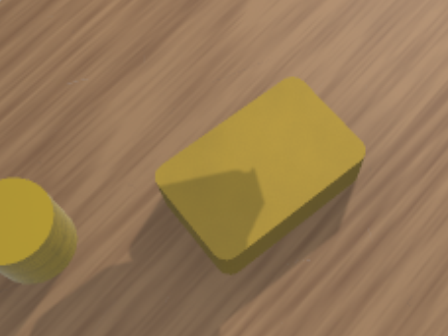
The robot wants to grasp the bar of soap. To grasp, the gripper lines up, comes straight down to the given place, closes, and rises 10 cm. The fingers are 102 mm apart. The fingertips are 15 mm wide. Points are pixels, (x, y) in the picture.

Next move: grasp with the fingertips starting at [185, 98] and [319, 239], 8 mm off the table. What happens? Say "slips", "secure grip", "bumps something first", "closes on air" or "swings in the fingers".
secure grip
